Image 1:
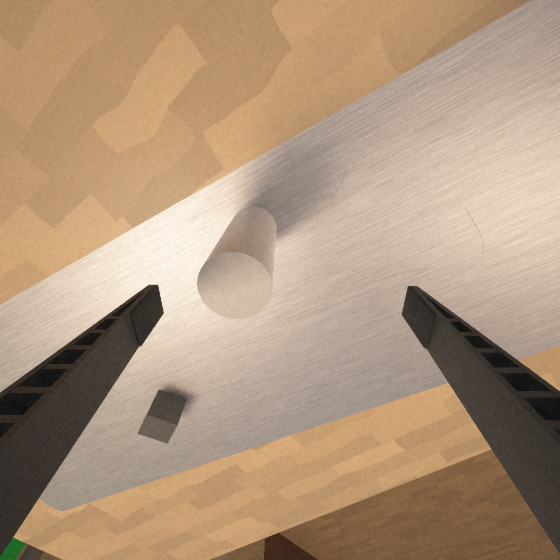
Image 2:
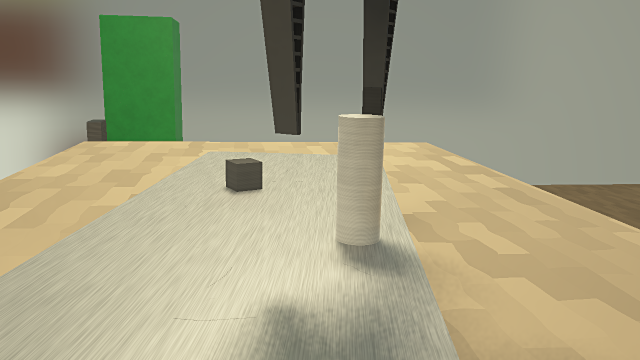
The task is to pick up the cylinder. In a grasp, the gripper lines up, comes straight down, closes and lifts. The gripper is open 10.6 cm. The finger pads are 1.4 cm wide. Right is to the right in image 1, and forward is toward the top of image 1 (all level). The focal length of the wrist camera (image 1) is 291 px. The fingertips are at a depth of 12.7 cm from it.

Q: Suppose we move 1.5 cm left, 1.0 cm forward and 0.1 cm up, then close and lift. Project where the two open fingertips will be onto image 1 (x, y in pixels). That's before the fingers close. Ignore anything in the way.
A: [120, 280] and [372, 281]

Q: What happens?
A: It's held firmly, and lifts cleanly.
